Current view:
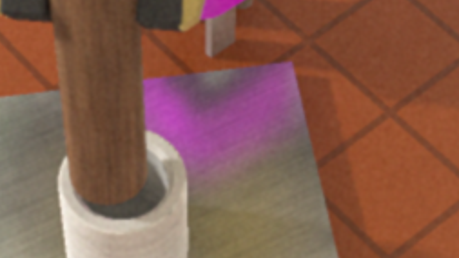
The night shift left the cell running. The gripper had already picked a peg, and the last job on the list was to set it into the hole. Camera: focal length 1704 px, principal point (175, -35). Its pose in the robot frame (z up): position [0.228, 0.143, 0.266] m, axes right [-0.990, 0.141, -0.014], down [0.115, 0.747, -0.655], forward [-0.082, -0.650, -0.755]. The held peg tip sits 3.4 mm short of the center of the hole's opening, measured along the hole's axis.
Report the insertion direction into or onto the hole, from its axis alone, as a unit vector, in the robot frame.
[0.00, 0.00, -1.00]
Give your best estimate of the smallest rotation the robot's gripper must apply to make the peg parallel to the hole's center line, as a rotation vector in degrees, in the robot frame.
[0, 0, 0]
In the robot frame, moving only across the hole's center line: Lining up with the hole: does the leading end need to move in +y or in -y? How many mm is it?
-y, 1 mm
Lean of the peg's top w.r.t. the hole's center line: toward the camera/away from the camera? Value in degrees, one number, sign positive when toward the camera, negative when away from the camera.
0.0
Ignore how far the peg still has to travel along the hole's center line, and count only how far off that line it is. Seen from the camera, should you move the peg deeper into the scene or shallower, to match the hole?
Deeper
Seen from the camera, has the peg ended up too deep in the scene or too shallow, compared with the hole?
Too shallow
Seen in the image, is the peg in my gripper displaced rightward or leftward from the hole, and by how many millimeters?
Leftward, 2 mm
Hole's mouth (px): (122, 177)
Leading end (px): (108, 171)
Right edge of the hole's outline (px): (168, 174)
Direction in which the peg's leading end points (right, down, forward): [0.01, 0.66, 0.76]
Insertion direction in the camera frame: [0.01, 0.66, 0.76]
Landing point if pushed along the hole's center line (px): (109, 182)
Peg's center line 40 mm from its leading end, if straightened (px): (96, 19)
